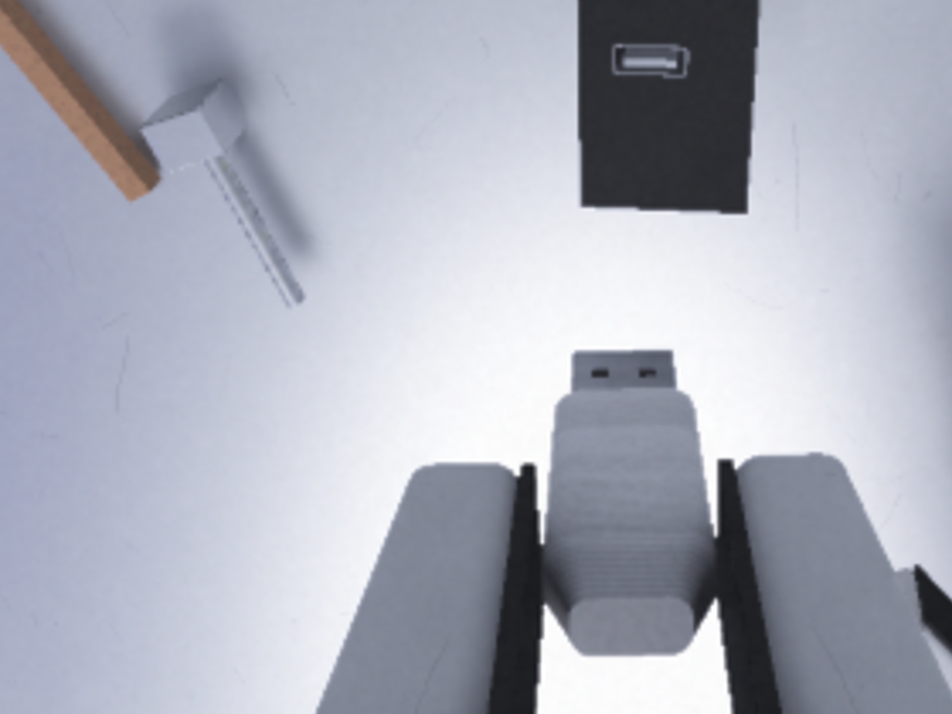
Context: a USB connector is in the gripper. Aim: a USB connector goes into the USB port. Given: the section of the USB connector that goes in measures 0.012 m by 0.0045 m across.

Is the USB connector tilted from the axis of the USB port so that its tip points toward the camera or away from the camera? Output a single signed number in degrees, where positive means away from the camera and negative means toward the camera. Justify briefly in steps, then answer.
If it were straight, the USB connector would be seen about 40° from end-on
It's seen about 29° from end-on
Its back end leans 40 - 29 = 11° toward the camera, so its tip points away from the camera
So: 11

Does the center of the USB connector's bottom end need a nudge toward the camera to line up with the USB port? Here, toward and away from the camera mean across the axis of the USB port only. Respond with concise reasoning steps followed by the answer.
Tip at (623, 365), USB port at (650, 60)
Gap along the axis ≈ 77.0 mm
Pushed straight in, it lands at (649, 82)
Its miss has a component of 21.7 px away from the camera
Scale that way ≈ 5.04 px/mm
Offset = 21.7 / 5.04 = 4.3 mm
So: Yes

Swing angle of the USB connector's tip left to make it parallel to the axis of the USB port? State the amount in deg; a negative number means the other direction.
-4

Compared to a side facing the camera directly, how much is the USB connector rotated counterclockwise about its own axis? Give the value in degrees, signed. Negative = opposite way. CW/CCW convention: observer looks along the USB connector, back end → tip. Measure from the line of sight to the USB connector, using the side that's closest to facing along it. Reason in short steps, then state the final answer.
Across its tip, its midline runs from (572, 367) to (674, 364)
Square to the camera, that would run from (572, 367) to (674, 364)
So it's rolled about 0°
So: 0
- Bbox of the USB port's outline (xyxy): [615, 46, 686, 74]
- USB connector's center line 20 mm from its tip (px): (626, 465)
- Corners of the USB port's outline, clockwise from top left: (615, 46), (686, 48), (685, 74), (615, 72)
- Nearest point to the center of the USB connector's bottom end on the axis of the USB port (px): (623, 336)
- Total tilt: 12°
